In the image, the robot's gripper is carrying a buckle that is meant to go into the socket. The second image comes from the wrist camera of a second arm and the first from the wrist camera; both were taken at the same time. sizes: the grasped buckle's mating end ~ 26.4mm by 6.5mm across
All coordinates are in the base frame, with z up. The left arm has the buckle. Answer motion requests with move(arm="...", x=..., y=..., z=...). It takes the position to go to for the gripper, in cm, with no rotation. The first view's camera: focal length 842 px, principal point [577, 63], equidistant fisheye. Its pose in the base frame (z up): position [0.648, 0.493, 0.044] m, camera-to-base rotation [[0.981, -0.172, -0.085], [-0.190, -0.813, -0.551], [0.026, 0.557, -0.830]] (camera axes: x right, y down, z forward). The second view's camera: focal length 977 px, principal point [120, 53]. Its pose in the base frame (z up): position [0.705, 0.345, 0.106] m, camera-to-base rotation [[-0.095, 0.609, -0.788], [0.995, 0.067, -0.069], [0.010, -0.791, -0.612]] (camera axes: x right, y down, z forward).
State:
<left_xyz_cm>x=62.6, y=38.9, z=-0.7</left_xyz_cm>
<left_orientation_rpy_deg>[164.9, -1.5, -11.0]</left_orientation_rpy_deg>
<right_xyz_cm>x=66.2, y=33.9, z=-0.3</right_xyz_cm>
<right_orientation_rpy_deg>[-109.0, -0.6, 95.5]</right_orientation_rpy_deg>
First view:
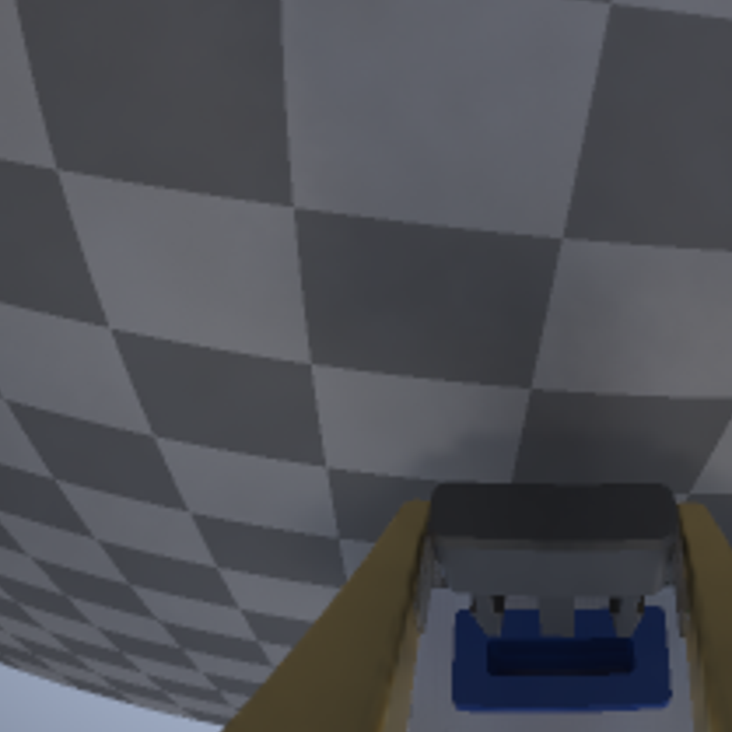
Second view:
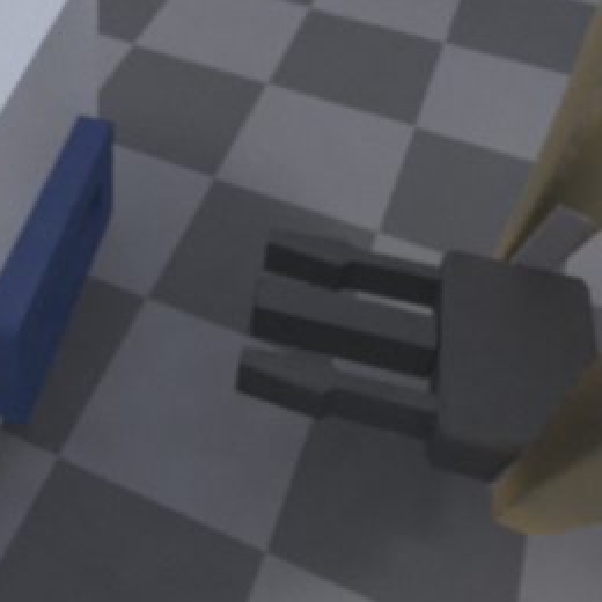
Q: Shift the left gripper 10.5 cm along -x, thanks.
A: move(arm="left", x=52.1, y=38.9, z=-0.7)

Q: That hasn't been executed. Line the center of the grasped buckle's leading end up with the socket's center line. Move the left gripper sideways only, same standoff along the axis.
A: move(arm="left", x=62.6, y=38.9, z=-0.7)
